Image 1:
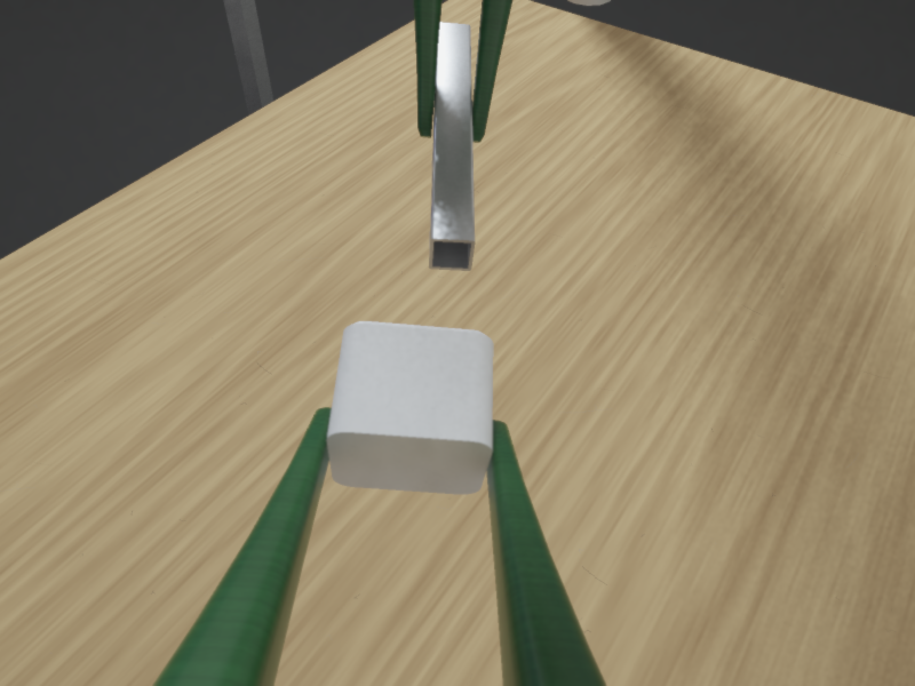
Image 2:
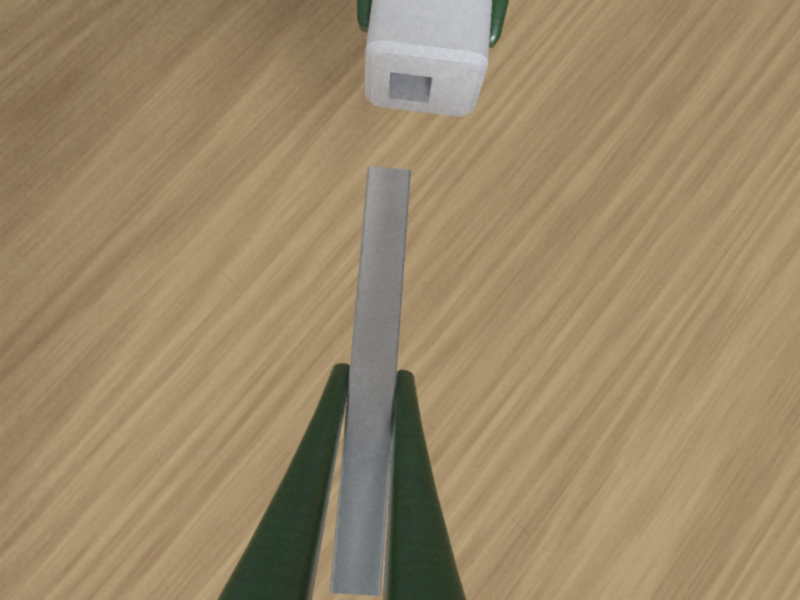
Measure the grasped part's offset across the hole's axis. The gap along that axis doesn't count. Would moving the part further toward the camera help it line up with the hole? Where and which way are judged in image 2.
No

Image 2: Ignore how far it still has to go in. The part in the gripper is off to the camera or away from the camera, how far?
To the camera, 2 mm.

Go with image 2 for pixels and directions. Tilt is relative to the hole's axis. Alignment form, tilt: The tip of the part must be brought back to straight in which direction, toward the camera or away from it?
The tip must be brought back 3° away from the camera.

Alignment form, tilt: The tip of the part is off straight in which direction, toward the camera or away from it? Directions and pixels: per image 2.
The tip is off straight by 3° toward the camera.

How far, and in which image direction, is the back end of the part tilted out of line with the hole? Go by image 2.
2° to the right

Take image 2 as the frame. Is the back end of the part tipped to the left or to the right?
right

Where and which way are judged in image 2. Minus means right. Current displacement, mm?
3 mm
